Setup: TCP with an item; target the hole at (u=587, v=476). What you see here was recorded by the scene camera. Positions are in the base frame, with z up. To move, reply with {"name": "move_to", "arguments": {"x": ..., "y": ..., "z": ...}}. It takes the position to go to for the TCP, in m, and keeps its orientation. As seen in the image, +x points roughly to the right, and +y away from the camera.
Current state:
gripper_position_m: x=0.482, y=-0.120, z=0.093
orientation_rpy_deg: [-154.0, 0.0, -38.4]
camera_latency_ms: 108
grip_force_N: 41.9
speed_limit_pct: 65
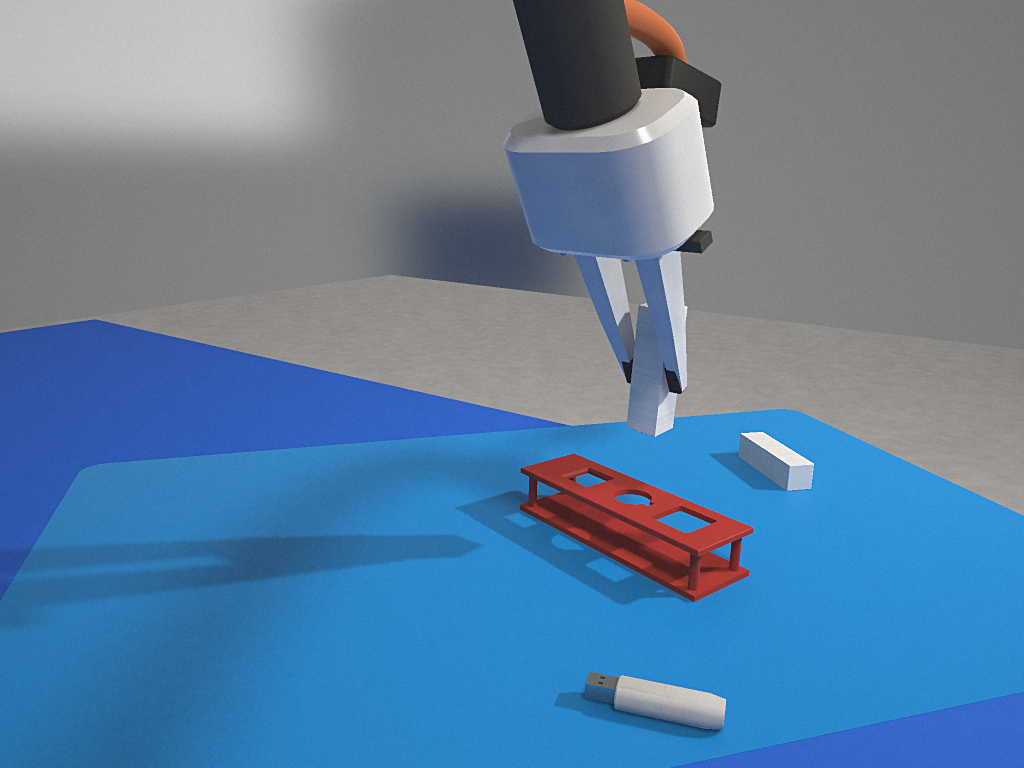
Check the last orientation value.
[-154.0, 0.0, -38.4]

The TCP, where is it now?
x=0.482, y=-0.120, z=0.093
